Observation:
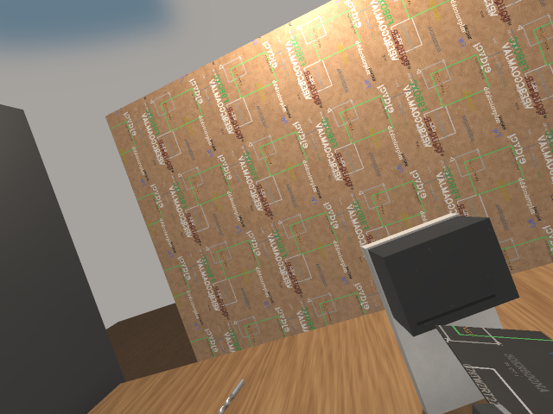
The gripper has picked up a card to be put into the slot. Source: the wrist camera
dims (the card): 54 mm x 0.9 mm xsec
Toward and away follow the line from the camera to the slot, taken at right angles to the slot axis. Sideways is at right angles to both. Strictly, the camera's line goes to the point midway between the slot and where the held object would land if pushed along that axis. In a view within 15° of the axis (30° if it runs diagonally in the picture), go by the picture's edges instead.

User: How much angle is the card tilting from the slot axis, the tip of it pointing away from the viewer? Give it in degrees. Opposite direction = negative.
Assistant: 6
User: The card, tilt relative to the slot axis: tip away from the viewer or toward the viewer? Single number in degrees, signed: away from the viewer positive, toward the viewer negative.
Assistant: 6
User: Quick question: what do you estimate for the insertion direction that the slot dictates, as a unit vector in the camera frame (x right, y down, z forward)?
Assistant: [0.01, 0.00, 1.00]
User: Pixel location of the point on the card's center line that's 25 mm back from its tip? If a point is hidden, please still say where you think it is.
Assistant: x=510, y=351
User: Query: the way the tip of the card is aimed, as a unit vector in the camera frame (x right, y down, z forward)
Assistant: [0.18, -0.08, 0.98]
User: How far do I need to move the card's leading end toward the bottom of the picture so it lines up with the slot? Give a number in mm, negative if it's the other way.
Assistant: -0.7
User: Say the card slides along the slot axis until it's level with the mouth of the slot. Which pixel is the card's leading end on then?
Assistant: x=457, y=311
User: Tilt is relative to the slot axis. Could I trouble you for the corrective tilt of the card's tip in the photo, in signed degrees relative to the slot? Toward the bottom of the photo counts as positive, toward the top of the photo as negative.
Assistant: +9°
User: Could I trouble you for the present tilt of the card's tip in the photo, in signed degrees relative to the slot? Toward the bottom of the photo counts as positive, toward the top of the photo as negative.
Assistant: -9°
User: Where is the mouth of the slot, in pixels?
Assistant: x=456, y=309
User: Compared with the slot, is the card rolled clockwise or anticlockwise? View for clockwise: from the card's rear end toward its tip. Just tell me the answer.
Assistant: Clockwise
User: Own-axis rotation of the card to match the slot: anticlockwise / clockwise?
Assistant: Anticlockwise
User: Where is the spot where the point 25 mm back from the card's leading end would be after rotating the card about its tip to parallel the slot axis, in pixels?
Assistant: x=519, y=348
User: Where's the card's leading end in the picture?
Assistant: x=485, y=328
